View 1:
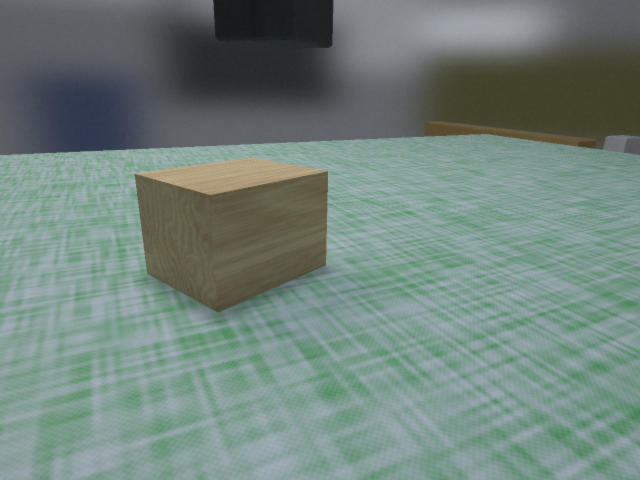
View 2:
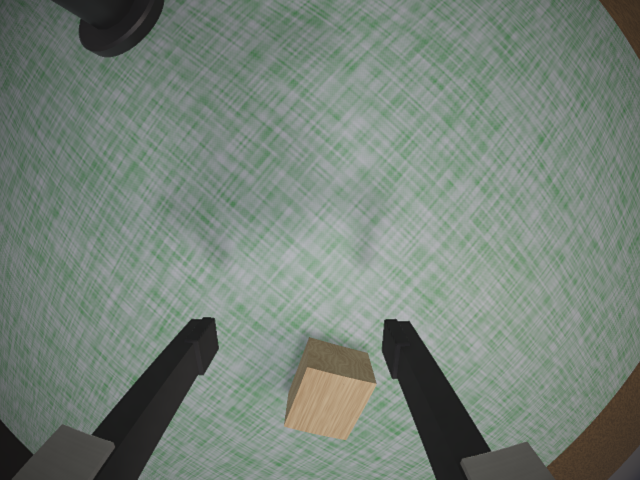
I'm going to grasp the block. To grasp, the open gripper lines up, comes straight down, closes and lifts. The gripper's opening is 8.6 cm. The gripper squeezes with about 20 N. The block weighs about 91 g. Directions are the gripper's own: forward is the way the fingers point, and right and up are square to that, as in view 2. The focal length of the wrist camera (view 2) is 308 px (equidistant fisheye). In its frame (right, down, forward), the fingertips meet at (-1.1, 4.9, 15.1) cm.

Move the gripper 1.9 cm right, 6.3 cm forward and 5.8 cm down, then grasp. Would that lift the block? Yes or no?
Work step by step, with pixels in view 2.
Open fingertips: (274, 363) and (385, 362)
Their height above the table: 2.5 cm
Way in: clear.
The fingers overlap it by 2.0 cm from their tips.
Width at the pads: 5.5 cm
Once gripped, the pads press on it about 10° from head-on.
Weight: about 91 g
Center of mass: (327, 389), 2.8 cm horizontally from the middle of where it's gripped
The pads can hold that.
Answer: Yes

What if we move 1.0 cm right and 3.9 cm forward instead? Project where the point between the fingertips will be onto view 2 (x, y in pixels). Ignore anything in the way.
(318, 308)

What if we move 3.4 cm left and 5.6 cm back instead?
(198, 401)

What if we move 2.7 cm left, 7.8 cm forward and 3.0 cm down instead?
(271, 323)

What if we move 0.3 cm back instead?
(298, 339)
